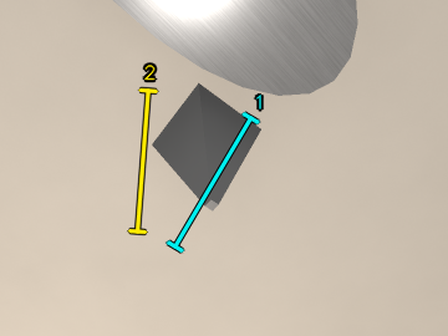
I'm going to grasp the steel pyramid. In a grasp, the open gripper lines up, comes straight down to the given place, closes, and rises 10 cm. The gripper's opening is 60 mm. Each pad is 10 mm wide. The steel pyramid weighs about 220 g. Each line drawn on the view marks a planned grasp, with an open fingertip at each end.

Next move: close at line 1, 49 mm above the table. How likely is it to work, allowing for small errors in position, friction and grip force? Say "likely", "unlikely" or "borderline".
likely
